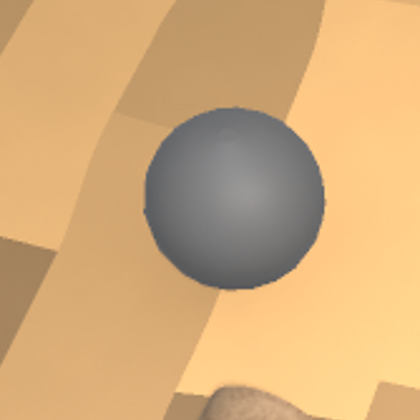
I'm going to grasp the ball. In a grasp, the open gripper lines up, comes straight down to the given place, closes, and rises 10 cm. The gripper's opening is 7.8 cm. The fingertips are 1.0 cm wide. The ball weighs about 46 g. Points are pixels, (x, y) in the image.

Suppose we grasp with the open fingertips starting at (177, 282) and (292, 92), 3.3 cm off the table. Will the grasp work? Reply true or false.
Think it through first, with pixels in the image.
Way in: clear.
The fingers overlap it by 2.0 cm from their tips.
Width at the pads: 5.0 cm
Once gripped, the pads press on it about 10° from head-on.
Weight: about 46 g
Center of mass: (235, 200), 0.1 cm horizontally from the middle of where it's gripped
The pads can hold that.
Answer: true
